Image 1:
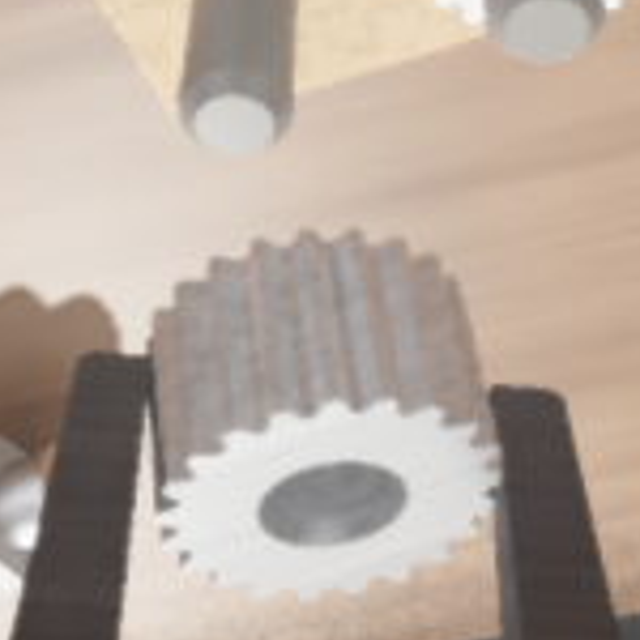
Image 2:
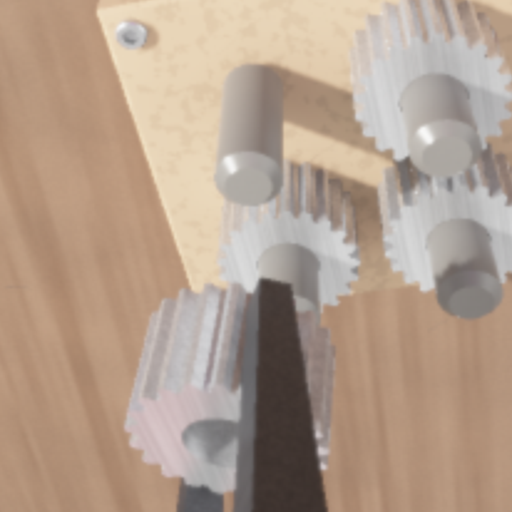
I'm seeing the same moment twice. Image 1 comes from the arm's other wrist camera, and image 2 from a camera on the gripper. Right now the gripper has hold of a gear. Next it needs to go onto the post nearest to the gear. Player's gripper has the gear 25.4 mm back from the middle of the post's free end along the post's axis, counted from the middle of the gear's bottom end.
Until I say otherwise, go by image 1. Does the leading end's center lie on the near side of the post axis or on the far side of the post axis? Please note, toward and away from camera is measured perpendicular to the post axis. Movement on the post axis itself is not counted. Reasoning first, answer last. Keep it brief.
Image 1: leading end at (306, 332), post at (234, 125)
Image 2: leading end at (241, 342), post at (248, 186)
Let g be the gap along the axis, d the offset away from image 1's camera, and s the offset to the right in image 1
s ≈ 7.6 mm
In image 1 it looks 16.4 mm out along the axis: 0.7 g + 0.71 d - 0.02 s = 16.4
In image 2 it looks 0.1 mm across the axis (right is positive): -0.98 d - 0.21 s = 0.1
Solving: g = 25.4 mm, d = -1.7 mm
Final answer: Near side
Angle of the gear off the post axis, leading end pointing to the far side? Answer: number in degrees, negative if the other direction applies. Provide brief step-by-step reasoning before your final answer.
If it were straight, the gear would be seen about 51° from end-on
It's seen about 55° from end-on
Its rear end leans 55 - 51 = 4° to the far side, so its leading end points to the near side
Final answer: -4
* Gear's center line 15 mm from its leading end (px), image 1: (332, 499)
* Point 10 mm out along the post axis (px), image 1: (227, 203)
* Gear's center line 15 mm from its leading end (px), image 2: (226, 440)
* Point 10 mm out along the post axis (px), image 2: (246, 228)
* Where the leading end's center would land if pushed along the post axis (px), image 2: (247, 223)
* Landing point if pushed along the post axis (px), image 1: (313, 117)
